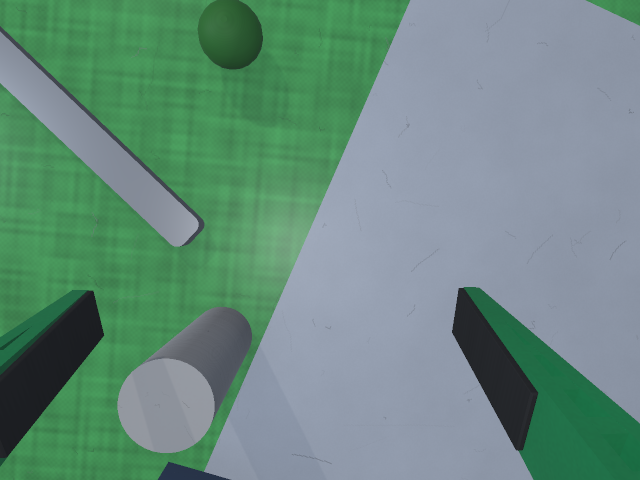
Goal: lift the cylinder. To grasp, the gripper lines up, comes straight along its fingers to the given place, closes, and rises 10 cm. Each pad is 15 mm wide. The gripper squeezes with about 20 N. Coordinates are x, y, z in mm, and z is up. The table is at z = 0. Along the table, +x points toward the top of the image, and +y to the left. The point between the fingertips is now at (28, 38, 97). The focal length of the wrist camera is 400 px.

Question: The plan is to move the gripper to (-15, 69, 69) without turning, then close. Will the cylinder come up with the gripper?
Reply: Yes.

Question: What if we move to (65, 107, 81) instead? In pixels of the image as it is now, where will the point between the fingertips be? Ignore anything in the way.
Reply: (65, 185)

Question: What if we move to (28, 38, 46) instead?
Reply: (289, 284)

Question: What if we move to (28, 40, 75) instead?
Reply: (277, 297)

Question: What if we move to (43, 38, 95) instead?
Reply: (280, 260)
